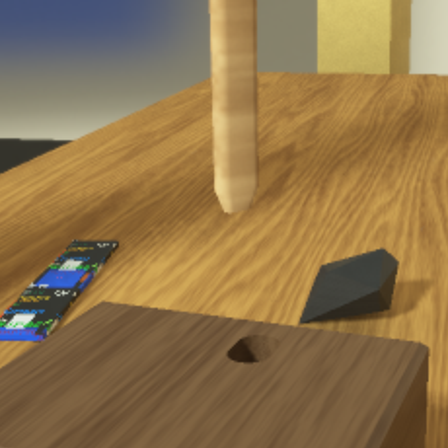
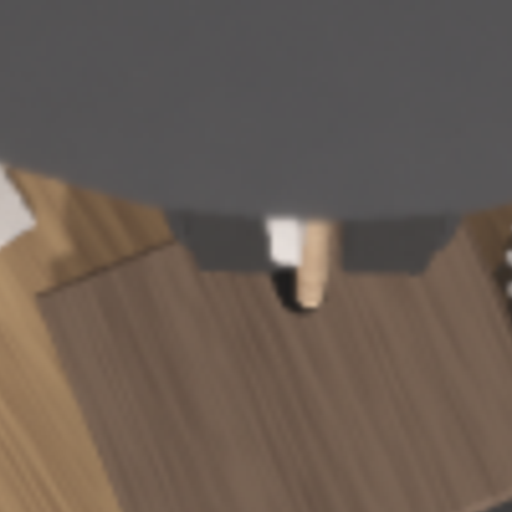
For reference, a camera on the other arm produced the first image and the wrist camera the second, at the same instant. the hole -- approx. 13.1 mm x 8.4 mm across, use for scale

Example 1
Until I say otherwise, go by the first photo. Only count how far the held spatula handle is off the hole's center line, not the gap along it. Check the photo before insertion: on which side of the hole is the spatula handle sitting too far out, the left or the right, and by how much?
The left, 2.5 mm
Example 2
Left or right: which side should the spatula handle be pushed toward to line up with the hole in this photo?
right
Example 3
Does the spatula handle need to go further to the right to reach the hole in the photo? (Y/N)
Y
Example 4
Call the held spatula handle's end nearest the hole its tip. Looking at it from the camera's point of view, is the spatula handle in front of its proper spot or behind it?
front
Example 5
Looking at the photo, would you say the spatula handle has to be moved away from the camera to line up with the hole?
Yes
